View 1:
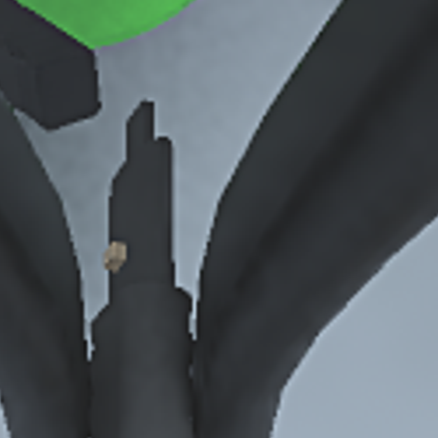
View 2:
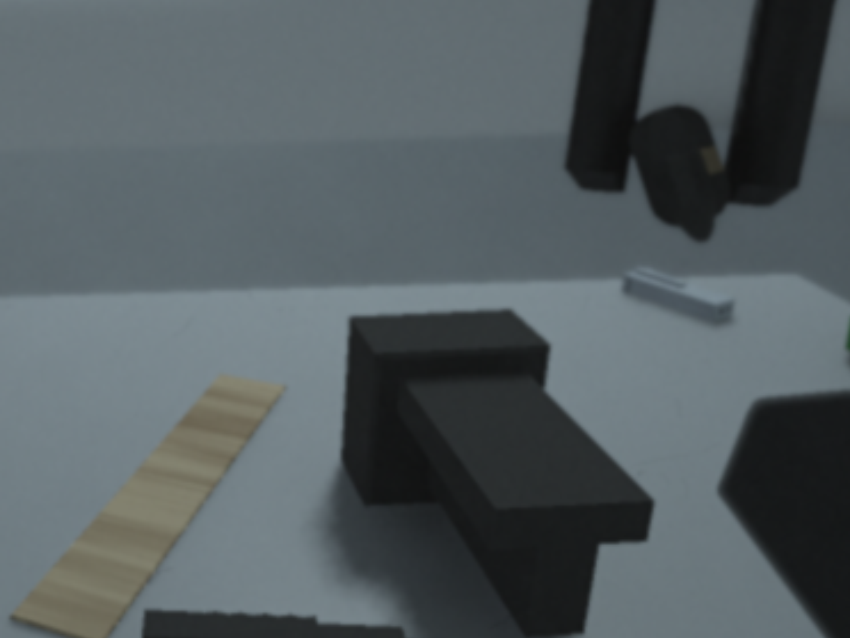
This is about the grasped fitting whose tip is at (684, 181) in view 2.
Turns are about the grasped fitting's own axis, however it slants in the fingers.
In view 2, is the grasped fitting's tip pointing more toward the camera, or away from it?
Toward
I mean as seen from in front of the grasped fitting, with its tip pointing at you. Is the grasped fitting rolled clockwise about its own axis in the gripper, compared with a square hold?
No
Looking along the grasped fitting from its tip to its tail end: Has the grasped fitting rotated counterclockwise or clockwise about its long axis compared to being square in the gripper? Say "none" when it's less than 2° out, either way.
Counterclockwise
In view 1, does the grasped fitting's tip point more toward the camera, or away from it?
Away
